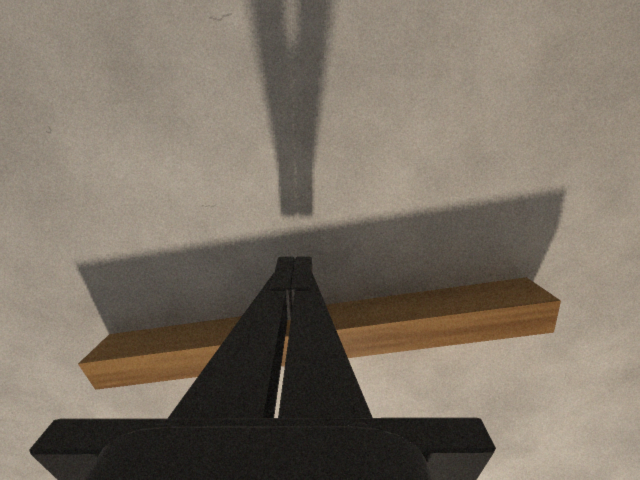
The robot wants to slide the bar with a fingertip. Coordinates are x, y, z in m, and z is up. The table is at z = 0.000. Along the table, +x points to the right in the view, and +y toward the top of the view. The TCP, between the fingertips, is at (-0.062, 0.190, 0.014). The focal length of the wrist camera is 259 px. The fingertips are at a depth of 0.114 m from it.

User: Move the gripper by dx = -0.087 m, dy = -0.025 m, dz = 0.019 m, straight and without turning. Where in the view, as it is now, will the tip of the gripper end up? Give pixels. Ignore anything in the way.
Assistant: (79, 348)

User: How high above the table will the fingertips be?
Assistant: 0.032 m

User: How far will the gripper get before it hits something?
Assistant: All the way
